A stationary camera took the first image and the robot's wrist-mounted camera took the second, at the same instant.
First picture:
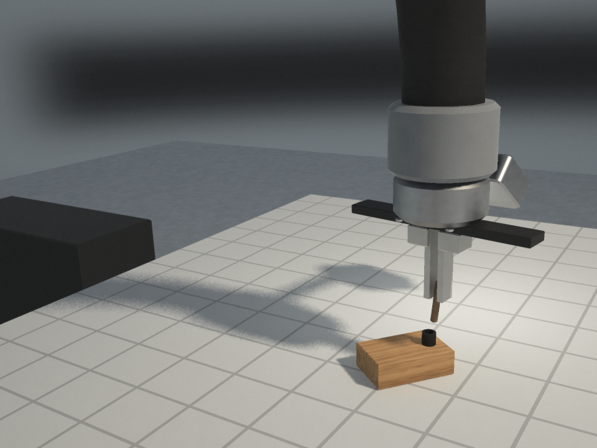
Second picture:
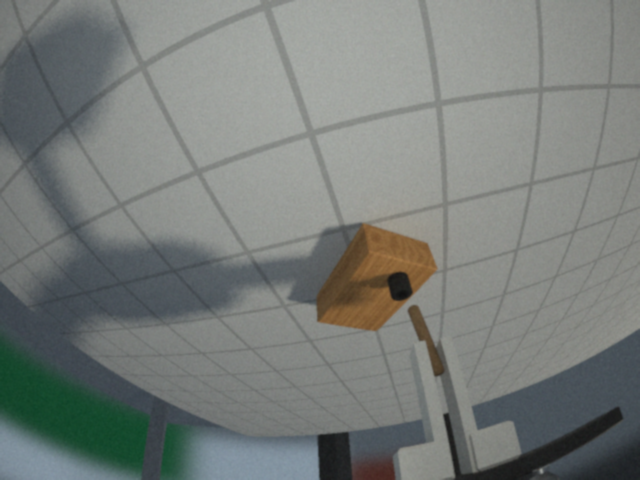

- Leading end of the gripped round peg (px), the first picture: x=433, y=321
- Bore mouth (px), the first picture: x=429, y=332
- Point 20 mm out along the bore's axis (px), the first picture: x=429, y=303
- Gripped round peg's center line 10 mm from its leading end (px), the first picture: x=435, y=307
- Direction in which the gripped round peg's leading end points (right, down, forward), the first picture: [-0.05, 0.93, 0.37]
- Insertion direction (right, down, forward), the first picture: [0.03, 0.96, 0.28]
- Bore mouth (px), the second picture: x=401, y=294
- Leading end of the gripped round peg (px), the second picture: x=412, y=307
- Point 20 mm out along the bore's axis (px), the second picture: x=412, y=338
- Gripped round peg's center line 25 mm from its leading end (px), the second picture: x=435, y=365
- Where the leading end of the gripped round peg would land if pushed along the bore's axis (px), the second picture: x=408, y=291
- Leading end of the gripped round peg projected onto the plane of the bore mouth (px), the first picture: x=433, y=332

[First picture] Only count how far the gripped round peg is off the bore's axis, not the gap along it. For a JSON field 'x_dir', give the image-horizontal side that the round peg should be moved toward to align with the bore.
left

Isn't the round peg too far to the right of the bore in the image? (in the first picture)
Yes

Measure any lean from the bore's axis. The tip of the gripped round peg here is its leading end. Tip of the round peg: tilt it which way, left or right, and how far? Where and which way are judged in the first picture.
6° to the right

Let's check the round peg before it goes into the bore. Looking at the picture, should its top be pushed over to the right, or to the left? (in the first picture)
Left

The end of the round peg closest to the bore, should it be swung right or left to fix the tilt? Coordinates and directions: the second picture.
It should be swung right.

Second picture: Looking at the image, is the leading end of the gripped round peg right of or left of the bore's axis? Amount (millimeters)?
Right, 2.7 mm
